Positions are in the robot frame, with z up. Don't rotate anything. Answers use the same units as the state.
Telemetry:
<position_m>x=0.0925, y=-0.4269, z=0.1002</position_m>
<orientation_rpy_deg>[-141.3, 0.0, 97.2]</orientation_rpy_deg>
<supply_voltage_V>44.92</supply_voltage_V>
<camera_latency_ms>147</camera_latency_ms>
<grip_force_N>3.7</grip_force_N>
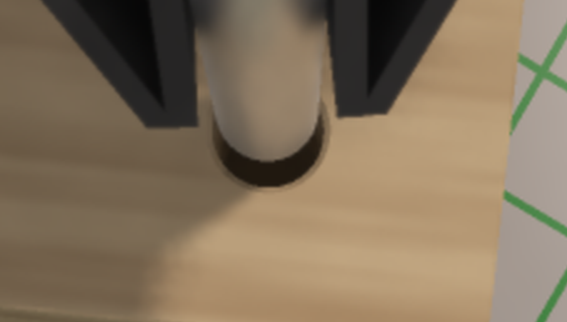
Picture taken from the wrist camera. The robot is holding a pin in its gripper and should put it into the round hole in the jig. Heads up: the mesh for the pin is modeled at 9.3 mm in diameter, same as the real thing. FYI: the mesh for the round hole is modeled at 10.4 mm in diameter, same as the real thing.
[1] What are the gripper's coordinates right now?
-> x=0.0925, y=-0.4269, z=0.1002
